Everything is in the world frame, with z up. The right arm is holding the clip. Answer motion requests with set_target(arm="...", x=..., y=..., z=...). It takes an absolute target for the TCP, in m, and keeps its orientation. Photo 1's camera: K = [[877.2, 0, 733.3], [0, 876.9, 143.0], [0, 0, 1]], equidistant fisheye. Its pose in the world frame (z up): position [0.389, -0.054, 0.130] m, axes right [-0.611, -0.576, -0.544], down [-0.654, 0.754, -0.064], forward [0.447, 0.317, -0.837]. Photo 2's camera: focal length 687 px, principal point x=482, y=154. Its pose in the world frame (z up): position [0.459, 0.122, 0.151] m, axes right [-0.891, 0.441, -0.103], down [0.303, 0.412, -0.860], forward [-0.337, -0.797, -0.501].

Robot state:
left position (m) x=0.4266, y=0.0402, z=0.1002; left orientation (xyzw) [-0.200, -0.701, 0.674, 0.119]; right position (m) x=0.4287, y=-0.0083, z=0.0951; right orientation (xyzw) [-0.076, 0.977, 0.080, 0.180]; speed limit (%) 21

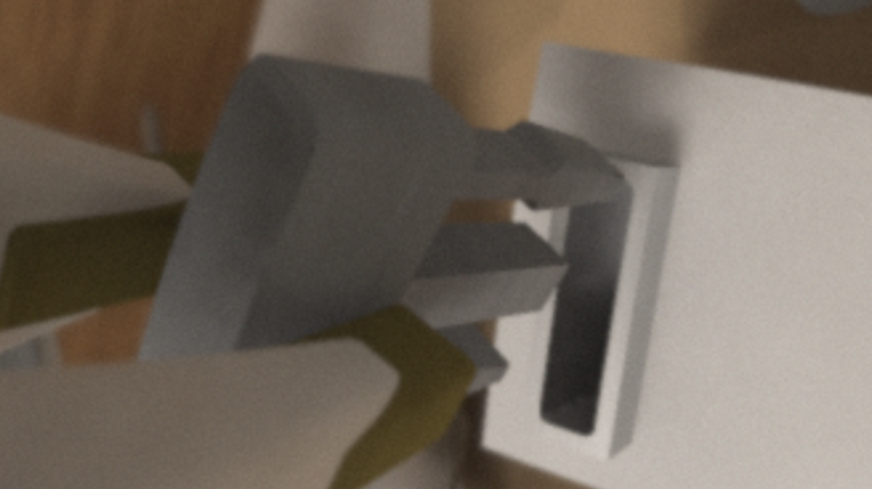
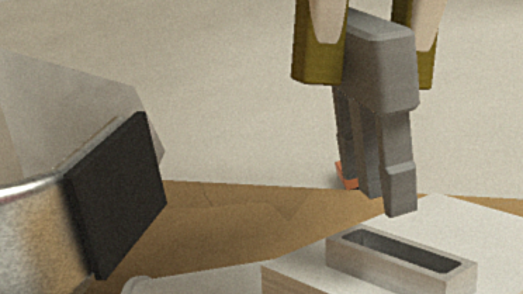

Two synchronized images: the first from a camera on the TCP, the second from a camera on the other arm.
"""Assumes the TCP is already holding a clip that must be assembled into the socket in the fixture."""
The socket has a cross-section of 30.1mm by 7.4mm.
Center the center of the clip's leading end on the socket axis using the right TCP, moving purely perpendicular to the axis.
set_target(arm="right", x=0.4253, y=-0.0030, z=0.0950)

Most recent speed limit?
21%
